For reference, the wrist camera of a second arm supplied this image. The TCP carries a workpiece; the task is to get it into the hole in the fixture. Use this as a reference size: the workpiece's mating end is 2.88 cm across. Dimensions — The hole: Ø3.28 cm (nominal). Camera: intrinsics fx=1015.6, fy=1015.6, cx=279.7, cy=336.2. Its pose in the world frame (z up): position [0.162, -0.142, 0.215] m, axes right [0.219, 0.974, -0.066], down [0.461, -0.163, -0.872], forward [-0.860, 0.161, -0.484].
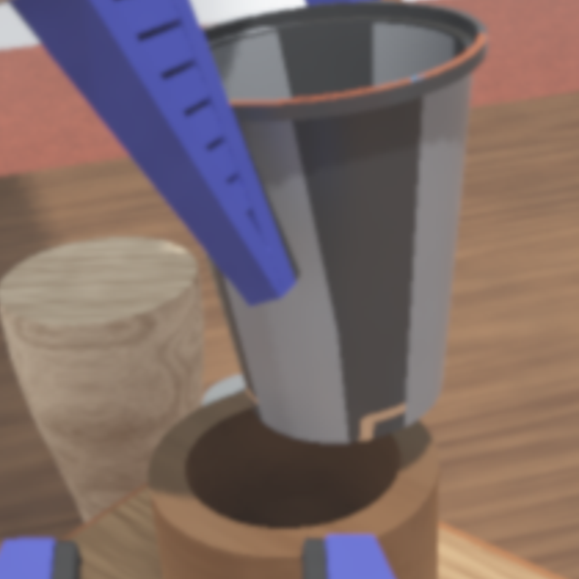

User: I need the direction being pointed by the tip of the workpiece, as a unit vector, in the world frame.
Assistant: [-0.02, 0.06, -1.00]
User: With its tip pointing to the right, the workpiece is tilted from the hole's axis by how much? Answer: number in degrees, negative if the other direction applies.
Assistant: 3
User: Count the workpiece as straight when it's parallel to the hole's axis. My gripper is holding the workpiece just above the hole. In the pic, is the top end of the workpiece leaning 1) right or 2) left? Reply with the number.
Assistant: 2
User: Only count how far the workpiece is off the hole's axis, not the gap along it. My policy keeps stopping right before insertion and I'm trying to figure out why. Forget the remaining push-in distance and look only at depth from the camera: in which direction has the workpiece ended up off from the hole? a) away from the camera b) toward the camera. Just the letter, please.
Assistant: a
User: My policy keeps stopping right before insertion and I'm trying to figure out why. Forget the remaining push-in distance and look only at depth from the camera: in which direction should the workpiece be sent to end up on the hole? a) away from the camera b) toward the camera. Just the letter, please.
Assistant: b
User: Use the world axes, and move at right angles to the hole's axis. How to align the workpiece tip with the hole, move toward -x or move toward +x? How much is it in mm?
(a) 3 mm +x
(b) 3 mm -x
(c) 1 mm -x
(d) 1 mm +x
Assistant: d
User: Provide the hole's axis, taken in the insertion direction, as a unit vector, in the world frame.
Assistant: [0.00, 0.00, -1.00]
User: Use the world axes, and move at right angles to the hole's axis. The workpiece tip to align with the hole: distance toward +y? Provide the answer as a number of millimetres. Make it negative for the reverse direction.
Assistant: -9
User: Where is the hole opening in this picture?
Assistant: (292, 458)
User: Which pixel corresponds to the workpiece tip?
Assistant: (344, 383)
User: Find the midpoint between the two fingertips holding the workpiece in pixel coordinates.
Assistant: (343, 221)
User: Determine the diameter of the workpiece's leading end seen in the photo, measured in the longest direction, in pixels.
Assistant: 194 px
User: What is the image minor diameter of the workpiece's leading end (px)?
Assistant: 108 px
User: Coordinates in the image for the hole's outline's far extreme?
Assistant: (291, 400)
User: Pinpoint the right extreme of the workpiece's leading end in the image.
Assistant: (441, 374)
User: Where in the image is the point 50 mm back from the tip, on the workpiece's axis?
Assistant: (311, 48)
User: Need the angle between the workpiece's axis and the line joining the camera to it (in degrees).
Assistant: 56°
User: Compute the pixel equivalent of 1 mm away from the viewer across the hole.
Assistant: 3.9
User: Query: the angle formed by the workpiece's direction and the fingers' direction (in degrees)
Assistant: 20°
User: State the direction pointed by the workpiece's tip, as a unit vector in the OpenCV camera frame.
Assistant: [0.11, 0.85, 0.51]
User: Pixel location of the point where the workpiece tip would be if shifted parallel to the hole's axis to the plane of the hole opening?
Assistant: (347, 443)
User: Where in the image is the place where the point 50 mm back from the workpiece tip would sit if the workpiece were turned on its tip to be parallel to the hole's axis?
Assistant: (330, 43)
